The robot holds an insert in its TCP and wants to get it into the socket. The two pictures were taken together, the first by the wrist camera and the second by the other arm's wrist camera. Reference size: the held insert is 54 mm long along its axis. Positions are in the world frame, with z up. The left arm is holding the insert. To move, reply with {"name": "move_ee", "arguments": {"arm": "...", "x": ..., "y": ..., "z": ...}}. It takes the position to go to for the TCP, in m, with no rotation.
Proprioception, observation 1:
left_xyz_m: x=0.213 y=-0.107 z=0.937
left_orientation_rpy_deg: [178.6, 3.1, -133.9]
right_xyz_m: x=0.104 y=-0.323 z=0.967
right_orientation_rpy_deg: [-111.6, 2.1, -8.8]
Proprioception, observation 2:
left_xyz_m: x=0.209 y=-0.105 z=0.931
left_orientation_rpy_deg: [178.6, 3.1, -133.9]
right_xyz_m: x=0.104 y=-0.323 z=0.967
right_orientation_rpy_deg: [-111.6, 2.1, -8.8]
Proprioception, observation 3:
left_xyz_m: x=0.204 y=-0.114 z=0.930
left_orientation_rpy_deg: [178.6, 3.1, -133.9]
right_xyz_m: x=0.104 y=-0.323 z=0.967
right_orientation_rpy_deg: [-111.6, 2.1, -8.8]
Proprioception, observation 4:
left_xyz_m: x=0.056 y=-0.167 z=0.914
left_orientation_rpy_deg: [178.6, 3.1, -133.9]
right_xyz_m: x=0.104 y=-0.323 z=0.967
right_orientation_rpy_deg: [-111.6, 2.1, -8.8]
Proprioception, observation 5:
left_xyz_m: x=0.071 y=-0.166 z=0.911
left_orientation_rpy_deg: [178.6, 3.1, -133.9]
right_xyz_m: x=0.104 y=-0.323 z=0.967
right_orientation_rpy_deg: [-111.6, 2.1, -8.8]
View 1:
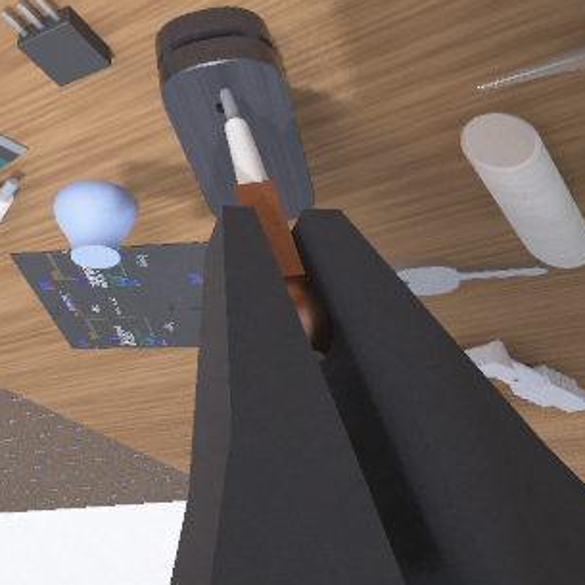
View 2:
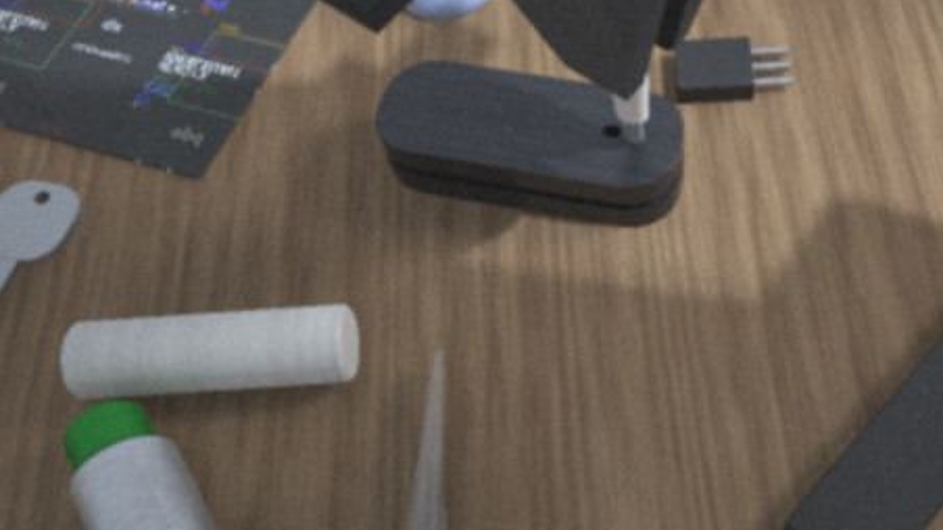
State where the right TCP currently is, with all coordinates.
x=0.104 y=-0.323 z=0.967
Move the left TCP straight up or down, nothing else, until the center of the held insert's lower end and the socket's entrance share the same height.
{"name": "move_ee", "arguments": {"arm": "left", "x": 0.071, "y": -0.166, "z": 0.911}}
